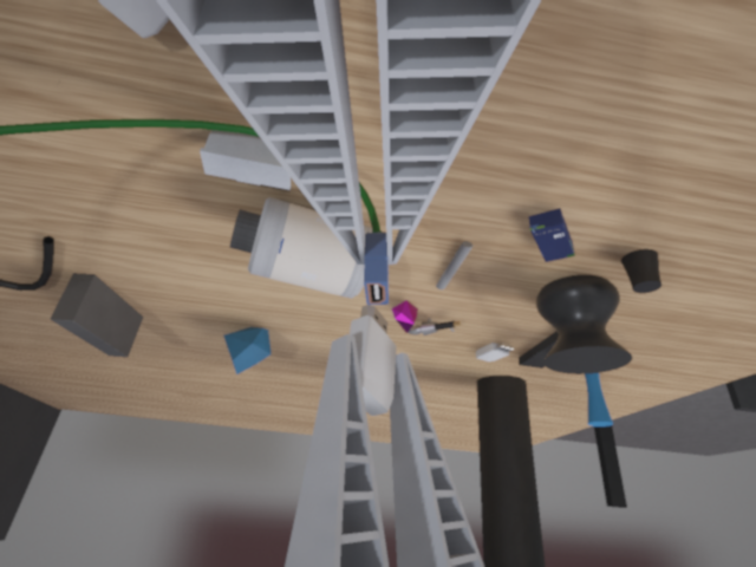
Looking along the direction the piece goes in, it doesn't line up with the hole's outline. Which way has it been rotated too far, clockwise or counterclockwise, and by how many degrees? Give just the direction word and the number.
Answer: counterclockwise 29
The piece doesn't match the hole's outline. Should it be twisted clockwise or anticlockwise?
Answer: clockwise
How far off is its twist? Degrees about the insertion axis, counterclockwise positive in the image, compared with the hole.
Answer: +29
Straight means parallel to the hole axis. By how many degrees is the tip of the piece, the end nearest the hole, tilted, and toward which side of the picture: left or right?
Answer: 4° to the right
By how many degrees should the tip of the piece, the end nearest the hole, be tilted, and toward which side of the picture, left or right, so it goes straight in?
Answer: 4° to the left
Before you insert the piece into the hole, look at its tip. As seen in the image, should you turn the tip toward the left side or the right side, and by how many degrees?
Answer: The left side, 4 degrees
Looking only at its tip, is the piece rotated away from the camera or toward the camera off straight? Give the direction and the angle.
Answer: Away from the camera, 16°
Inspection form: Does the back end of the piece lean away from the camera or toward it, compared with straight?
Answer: The back end leans 16° toward the camera.
